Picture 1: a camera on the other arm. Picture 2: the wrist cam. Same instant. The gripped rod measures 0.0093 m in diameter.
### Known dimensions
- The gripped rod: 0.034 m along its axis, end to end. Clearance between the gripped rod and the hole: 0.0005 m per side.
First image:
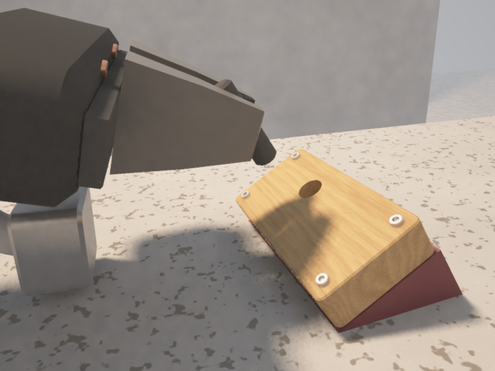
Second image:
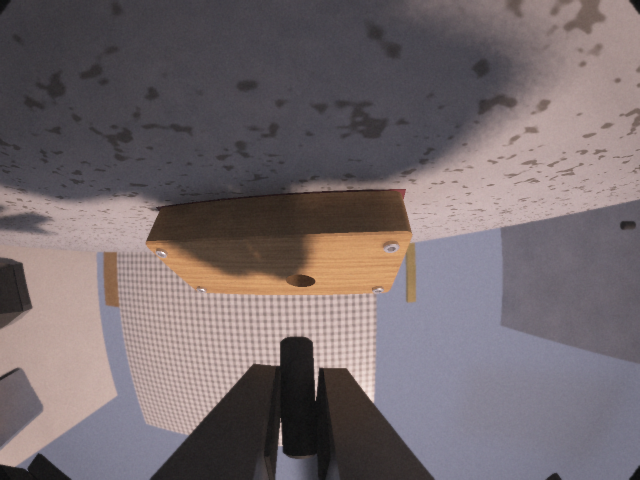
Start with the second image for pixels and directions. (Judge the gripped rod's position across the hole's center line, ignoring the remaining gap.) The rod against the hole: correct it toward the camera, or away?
away
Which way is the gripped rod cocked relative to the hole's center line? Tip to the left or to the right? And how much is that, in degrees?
4° left
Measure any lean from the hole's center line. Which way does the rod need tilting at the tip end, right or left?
Right
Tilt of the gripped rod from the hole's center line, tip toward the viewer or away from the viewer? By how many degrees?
0°
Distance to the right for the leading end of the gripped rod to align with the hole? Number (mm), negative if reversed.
0
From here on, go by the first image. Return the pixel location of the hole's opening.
(310, 188)
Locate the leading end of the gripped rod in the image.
(267, 159)
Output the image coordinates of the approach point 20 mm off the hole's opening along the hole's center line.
(286, 151)
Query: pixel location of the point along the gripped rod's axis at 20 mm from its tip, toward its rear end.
(239, 117)
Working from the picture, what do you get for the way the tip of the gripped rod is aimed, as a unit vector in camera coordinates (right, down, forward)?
[0.53, 0.74, 0.42]
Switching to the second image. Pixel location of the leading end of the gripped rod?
(296, 338)
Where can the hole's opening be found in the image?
(300, 281)
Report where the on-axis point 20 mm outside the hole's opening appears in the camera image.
(297, 338)
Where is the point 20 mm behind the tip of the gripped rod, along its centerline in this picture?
(298, 408)
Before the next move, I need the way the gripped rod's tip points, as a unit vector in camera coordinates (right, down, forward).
[-0.05, -0.83, 0.56]
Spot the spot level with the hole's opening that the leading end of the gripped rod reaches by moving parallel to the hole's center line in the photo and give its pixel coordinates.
(300, 270)
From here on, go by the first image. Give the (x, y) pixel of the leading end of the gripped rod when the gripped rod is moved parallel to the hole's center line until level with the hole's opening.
(293, 199)
